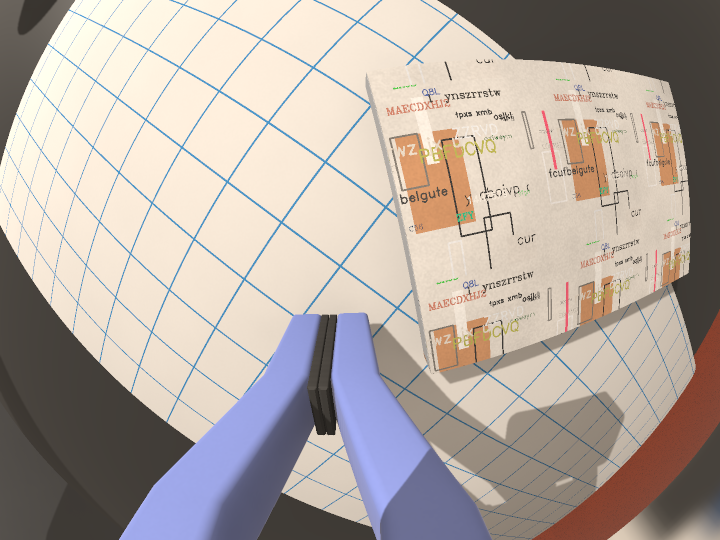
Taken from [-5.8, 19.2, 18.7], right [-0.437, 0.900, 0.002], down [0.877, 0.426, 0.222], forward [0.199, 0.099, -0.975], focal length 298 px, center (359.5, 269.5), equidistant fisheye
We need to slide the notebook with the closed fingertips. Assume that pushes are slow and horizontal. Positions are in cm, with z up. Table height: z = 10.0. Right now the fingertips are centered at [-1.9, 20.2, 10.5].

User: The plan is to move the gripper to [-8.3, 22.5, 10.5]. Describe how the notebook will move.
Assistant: It slides, and turns clockwise by about 10° (seen from above).

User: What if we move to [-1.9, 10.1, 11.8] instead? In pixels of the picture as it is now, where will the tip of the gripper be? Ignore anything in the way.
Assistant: [70, 212]

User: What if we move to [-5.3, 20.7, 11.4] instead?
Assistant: [402, 249]

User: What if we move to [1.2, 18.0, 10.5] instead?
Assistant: [239, 379]

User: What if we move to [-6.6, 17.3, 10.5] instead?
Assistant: [307, 149]
